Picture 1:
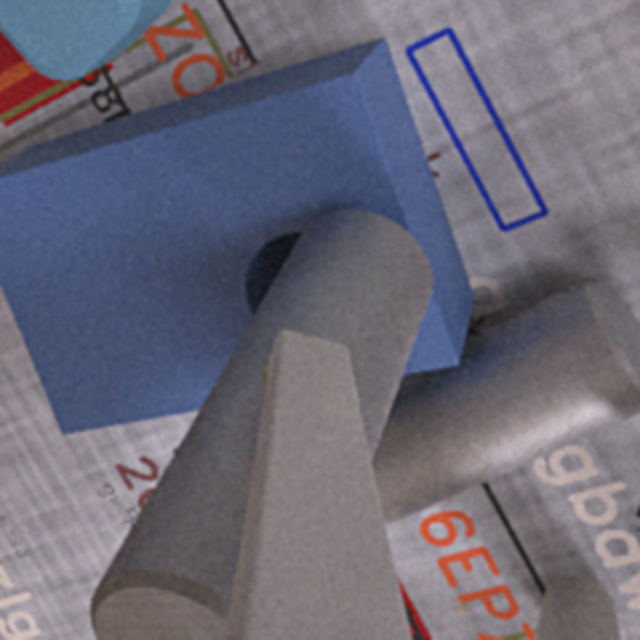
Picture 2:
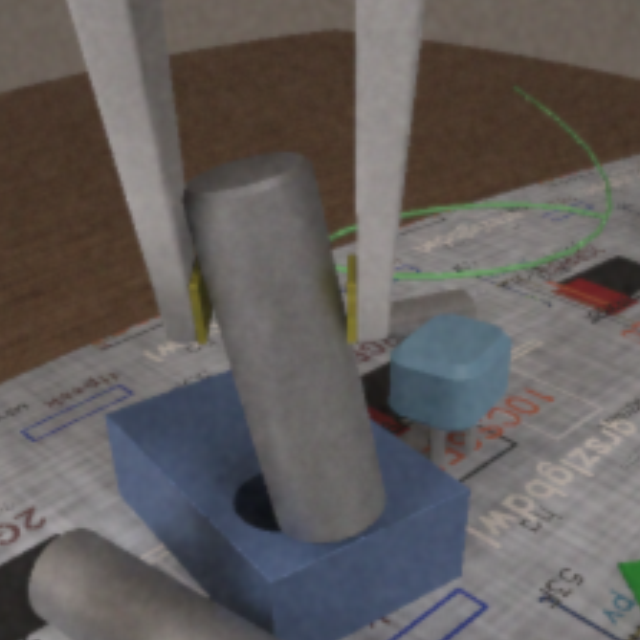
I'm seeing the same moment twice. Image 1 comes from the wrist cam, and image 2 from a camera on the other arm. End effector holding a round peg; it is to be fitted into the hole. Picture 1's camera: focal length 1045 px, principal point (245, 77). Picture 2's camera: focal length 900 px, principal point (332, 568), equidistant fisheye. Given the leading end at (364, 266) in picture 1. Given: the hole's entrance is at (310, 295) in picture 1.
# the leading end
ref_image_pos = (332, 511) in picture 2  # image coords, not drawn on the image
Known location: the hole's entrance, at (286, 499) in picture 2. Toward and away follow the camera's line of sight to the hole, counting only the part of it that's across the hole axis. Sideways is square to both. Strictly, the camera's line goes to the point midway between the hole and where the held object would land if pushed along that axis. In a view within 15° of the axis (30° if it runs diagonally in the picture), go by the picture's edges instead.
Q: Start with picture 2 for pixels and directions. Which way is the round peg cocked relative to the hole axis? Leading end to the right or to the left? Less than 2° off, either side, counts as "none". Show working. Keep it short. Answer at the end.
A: Leading end at (332, 511)
50 mm back along its center line: (282, 318)
If it were straight, that would be at (329, 314)
The difference has a component of 47.6 px to the left
At about 4.97 px/mm, that's 47.6 / 4.97 = 9.6 mm
Its tail end leans asin(9.6 / 50) = 11° that way, so its leading end points to the right
So: Right
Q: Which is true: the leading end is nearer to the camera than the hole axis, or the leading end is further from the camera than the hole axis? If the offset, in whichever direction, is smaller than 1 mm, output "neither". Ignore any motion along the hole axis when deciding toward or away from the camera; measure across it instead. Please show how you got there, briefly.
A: Picture 2: leading end at (332, 511), hole at (286, 499)
Picture 1: leading end at (364, 266), hole at (310, 295)
Let g be the gap along the axis, d the offset away from picture 2's camera, and s the offset to the right in picture 2
s ≈ 10.7 mm
In picture 2 it looks -3.5 mm out along the axis: 0.8 g + 0.59 d - 0.02 s = -3.5
In picture 1 it looks 5.9 mm across the axis (right is positive): -0.97 d - 0.23 s = 5.9
Solving: g = 2.2 mm, d = -8.6 mm
So: Nearer
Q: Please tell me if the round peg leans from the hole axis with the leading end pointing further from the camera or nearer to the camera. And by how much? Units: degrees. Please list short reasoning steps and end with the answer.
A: If it were straight, the round peg would be seen about 53° from end-on
It's seen about 54° from end-on
Its tail end leans 54 - 53 = 1° further from the camera, so its leading end points nearer to the camera
So: Nearer, 1°
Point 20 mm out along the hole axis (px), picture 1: (281, 346)
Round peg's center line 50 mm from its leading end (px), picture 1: (272, 464)
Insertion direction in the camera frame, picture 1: [0.31, -0.25, 0.92]
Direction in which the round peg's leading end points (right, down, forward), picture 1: [0.36, -0.41, 0.84]
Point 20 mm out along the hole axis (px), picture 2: (282, 428)
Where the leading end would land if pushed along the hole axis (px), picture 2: (332, 519)
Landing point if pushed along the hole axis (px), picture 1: (367, 261)
